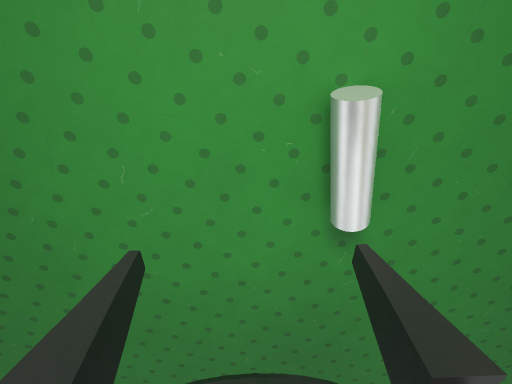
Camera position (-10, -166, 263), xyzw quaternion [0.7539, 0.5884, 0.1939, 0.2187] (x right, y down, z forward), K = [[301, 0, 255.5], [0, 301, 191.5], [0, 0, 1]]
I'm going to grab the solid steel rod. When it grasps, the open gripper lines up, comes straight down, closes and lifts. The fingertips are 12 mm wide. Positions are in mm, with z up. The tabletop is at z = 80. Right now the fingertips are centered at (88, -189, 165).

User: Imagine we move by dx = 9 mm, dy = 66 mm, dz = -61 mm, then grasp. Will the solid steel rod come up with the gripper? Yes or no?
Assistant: No
